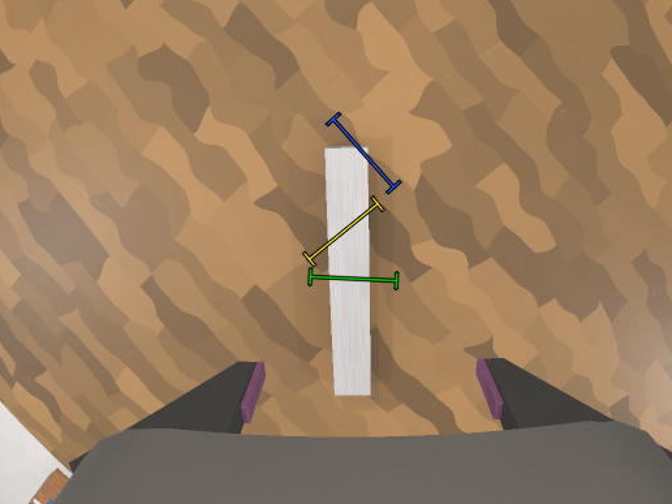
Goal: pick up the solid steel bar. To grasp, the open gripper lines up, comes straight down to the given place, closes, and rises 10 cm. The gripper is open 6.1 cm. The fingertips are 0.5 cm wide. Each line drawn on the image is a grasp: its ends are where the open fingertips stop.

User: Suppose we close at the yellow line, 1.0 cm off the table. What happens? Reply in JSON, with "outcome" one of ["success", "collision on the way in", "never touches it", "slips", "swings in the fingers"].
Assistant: {"outcome": "swings in the fingers"}
